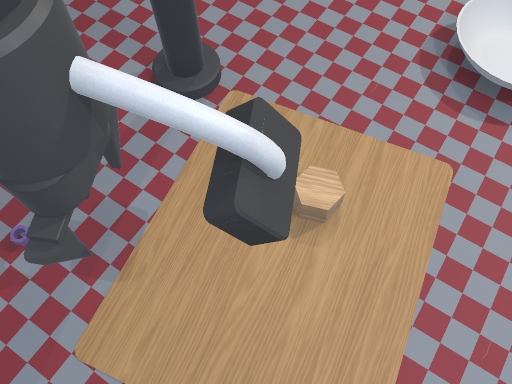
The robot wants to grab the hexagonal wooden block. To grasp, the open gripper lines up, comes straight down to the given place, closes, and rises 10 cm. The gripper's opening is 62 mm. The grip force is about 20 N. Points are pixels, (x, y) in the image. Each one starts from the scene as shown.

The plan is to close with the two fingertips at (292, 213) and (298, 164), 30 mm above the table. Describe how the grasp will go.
It slips out as the fingers close.

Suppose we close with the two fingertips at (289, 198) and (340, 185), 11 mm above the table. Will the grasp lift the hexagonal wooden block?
Yes

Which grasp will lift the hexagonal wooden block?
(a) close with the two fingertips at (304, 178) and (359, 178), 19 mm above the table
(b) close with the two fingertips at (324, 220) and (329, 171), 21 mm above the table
(b)

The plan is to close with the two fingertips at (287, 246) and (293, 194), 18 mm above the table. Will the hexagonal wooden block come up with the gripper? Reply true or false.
false

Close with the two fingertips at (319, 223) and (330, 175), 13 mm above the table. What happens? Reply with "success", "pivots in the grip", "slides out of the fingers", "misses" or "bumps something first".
success

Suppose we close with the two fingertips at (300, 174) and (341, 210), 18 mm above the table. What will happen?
It's held firmly, and lifts cleanly.

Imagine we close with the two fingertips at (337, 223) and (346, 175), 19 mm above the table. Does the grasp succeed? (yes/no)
no

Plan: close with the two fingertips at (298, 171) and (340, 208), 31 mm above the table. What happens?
It's held firmly, and lifts cleanly.
